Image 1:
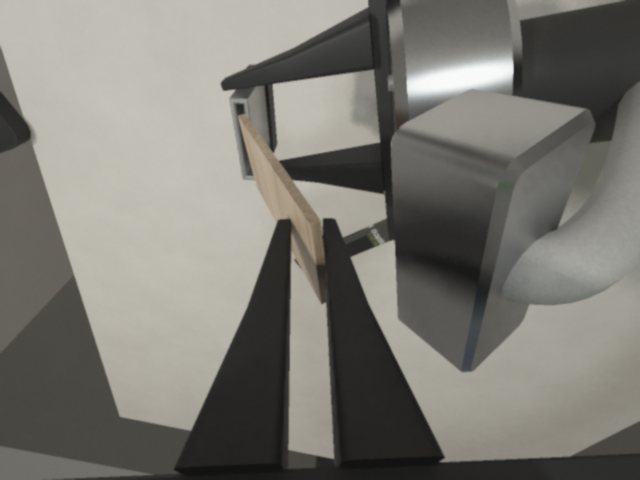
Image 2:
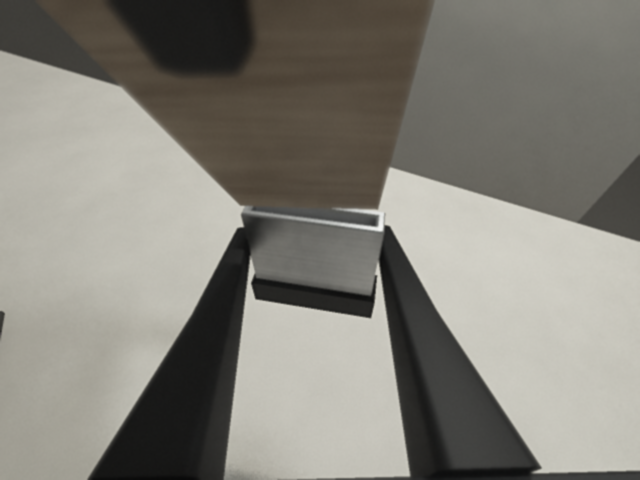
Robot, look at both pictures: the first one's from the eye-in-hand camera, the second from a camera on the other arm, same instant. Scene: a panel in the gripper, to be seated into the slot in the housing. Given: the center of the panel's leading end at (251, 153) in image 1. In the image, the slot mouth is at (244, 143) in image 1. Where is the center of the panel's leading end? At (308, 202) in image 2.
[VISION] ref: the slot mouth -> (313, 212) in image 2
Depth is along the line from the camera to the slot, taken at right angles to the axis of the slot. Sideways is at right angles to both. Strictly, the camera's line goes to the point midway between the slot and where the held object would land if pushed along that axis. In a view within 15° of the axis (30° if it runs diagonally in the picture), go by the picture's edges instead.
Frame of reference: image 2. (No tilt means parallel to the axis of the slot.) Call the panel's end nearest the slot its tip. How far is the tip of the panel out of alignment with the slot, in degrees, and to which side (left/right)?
5.9 degrees, right
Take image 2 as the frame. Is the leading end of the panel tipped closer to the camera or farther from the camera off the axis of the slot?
farther
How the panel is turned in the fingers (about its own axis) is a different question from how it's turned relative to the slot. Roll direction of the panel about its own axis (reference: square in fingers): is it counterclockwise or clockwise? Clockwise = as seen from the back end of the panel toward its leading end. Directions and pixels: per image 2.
counterclockwise
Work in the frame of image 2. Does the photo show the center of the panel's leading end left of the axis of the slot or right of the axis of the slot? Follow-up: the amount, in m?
0.0011 m left
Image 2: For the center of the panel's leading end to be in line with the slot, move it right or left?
right
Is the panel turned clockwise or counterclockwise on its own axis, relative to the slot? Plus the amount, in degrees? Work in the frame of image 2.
6.0° counterclockwise
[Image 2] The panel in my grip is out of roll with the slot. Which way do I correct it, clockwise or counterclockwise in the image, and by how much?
Clockwise, by 6.0°.
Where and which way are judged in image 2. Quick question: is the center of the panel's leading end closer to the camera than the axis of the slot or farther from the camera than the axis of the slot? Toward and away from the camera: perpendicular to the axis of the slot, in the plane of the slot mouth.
closer
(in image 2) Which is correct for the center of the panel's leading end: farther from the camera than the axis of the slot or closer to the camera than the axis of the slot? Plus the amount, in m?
0.0044 m closer
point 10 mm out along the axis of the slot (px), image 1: (238, 155)
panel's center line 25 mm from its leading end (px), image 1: (270, 184)
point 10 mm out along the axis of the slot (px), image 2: (312, 181)
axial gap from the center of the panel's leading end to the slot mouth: 0.0076 m
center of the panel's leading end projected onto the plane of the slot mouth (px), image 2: (309, 225)
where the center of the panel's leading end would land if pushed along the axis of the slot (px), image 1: (255, 144)
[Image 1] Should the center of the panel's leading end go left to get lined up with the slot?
yes
